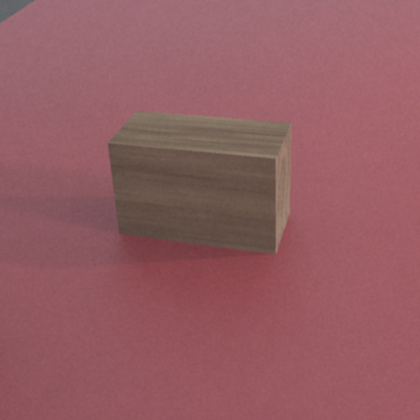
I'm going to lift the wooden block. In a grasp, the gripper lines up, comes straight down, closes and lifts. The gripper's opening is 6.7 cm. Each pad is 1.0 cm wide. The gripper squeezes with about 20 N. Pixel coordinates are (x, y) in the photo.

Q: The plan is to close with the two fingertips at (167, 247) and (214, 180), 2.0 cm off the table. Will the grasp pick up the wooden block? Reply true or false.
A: false
